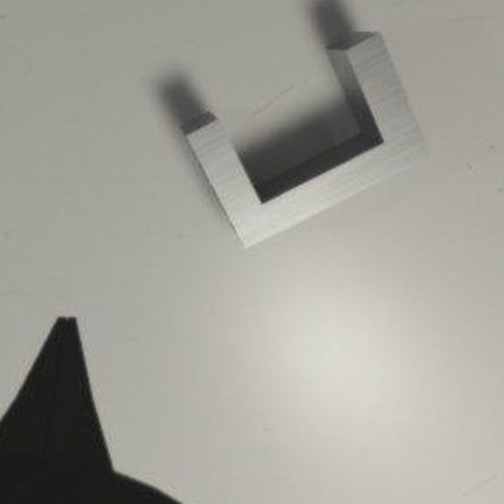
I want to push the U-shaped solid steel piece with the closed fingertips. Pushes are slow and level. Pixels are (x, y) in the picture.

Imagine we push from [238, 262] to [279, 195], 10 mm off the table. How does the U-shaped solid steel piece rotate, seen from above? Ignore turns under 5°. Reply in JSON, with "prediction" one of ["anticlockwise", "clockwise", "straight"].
{"prediction": "clockwise"}
